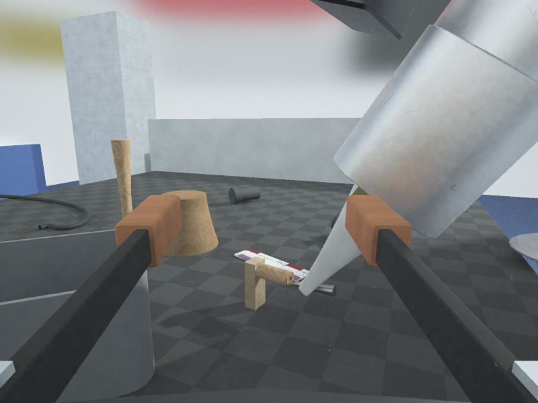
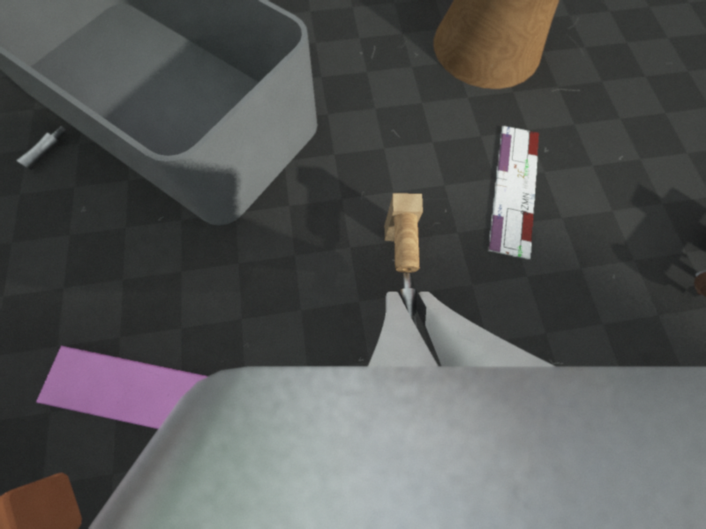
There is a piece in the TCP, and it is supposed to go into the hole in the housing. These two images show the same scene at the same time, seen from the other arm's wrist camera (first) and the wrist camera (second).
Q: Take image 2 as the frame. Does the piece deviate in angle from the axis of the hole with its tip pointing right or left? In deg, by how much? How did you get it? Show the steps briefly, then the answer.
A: Tip at (406, 274)
10 mm back along its center line: (407, 295)
If it were straight, that would be at (407, 295)
The difference has a component of 0.9 px right
At about 2.3 px/mm, that's 0.9 / 2.3 = 0.4 mm
Its rear end leans asin(0.4 / 10) = 2° that way, so its tip points left
Final answer: 2 degrees left

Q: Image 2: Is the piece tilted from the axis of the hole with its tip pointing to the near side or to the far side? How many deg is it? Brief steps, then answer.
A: If it were straight, the piece would be seen about 73° from end-on
It's seen about 69° from end-on
Its rear end leans 73 - 69 = 4° to the near side, so its tip points to the far side
Final answer: 4 degrees to the far side

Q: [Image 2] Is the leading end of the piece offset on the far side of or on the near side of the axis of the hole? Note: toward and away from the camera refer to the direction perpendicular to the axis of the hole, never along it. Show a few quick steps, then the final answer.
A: Image 2: tip at (406, 274), hole at (407, 269)
Image 1: tip at (292, 283), hole at (290, 278)
Let g be the gap along the axis, d the offset away from image 2's camera, and s the offset to the right in image 2
s ≈ -0.5 mm
In image 2 it looks 2.1 mm out along the axis: 0.95 g + 0.3 d = 2.1
In image 1 it looks 2.5 mm across the axis (down is positive): 0.78 d - 0.63 s = 2.5
Solving: g = 1.3 mm, d = 2.8 mm
Final answer: far side
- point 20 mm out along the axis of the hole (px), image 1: (317, 286)
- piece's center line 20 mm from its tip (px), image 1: (319, 288)
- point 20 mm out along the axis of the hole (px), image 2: (408, 314)
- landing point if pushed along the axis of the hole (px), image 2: (406, 271)
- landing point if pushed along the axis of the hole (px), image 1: (290, 282)
